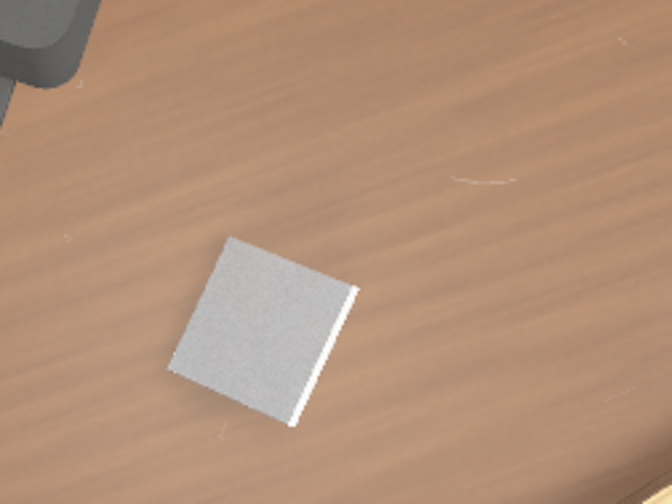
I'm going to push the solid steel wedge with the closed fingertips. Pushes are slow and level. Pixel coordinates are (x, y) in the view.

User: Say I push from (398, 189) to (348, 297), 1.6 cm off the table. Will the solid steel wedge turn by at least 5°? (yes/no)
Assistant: yes
